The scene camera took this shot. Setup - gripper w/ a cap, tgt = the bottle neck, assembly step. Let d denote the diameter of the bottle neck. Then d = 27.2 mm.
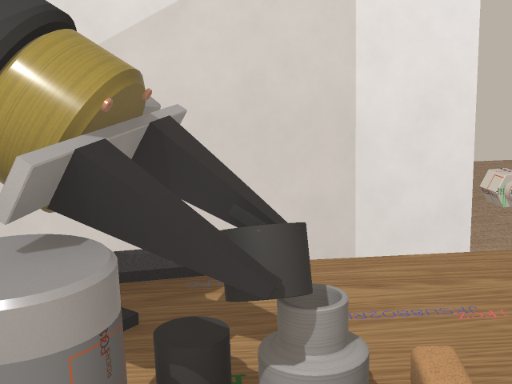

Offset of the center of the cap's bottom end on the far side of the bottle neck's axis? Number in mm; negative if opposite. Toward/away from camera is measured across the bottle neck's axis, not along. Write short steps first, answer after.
Lower end at (269, 297), bottle neck at (312, 296)
Gap along the axis ≈ 5.2 mm
Pushed straight on, it lands at (269, 310)
Its miss has a component of 14.0 px closer to the camera
Scale that way ≈ 1.04 px/mm
Offset = 14.0 / 1.04 = 13.5 mm
Answer: -13.5

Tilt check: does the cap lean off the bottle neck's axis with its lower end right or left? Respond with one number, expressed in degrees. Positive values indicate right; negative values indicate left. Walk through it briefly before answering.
Lower end at (269, 297)
20 mm back along its center line: (264, 241)
If it were straight, that would be at (267, 244)
The difference has a component of 4.3 px left
At about 2.78 px/mm, that's 4.3 / 2.78 = 1.5 mm
Its upper end leans asin(1.5 / 20) = 4° that way, so its lower end points right
Answer: 4

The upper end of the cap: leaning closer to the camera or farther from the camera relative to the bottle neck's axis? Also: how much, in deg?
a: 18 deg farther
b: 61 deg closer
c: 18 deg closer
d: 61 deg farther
a
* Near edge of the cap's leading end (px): (266, 300)
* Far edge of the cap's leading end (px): (271, 294)
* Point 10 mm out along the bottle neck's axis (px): (312, 271)
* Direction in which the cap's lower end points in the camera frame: [0.09, 0.99, -0.09]
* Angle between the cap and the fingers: 52 deg
